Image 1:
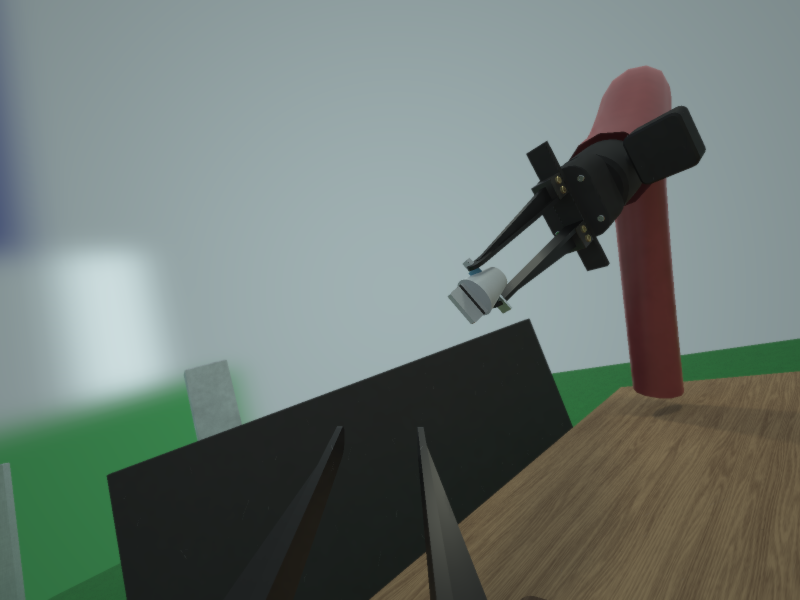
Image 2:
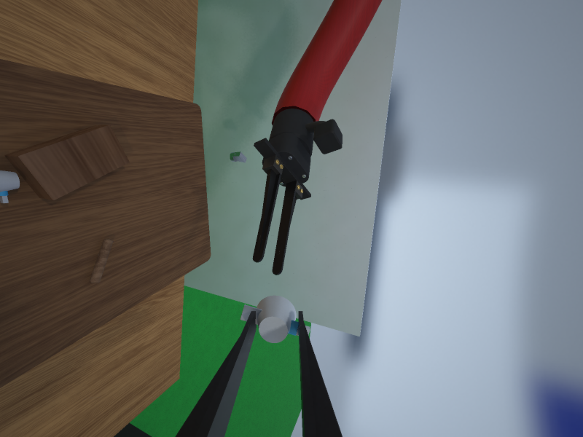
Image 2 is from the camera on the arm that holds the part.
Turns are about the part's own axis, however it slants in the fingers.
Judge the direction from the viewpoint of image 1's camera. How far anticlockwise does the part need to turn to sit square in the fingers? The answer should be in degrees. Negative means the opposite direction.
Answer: -16
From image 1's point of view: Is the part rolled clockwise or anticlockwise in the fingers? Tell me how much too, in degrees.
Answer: anticlockwise, 16°
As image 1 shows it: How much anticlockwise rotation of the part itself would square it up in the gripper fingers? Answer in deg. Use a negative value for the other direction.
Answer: -16
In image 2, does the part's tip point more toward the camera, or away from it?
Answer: away
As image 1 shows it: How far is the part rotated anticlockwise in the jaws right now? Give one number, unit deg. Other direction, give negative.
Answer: 16
